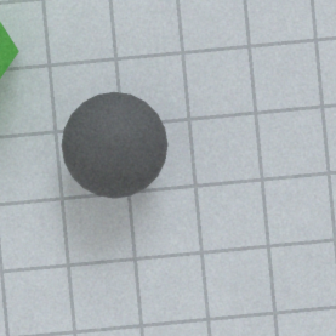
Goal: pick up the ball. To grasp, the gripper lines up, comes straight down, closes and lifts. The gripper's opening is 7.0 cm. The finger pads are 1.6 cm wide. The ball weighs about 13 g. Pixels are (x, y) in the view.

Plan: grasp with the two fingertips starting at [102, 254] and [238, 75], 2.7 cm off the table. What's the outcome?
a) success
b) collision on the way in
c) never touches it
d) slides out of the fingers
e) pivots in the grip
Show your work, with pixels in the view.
Way in: clear.
The fingers overlap it by 0.4 cm from their tips.
They meet a corner or a slope.
That's too steep for friction to hold.
Answer: d
